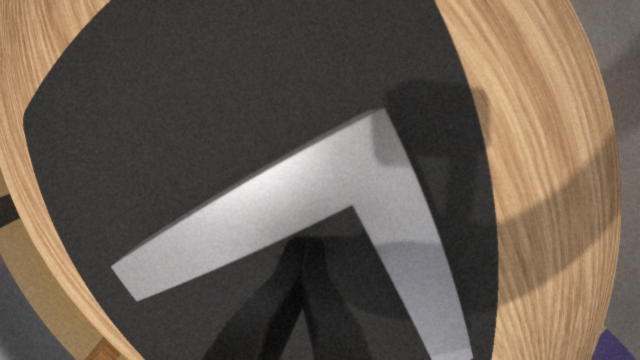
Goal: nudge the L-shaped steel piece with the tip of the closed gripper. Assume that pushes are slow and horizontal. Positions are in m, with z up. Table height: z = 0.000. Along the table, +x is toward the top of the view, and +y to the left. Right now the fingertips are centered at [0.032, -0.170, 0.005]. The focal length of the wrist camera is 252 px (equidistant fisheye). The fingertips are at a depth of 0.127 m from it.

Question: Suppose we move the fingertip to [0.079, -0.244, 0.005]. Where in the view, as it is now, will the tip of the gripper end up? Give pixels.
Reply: [454, 170]

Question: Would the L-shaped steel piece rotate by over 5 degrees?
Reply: No.
